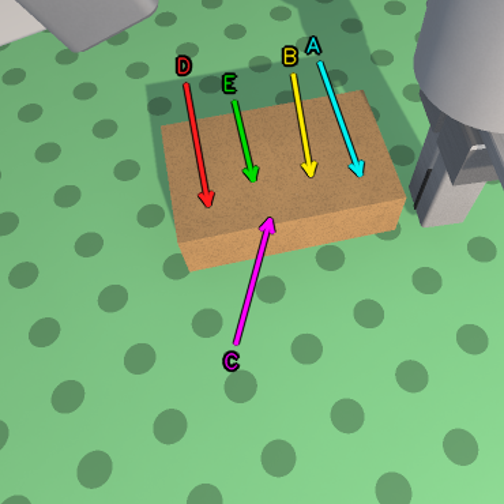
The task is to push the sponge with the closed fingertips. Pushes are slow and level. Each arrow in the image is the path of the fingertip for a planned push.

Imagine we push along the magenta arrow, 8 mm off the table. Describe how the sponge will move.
It slides along with almost no turn.
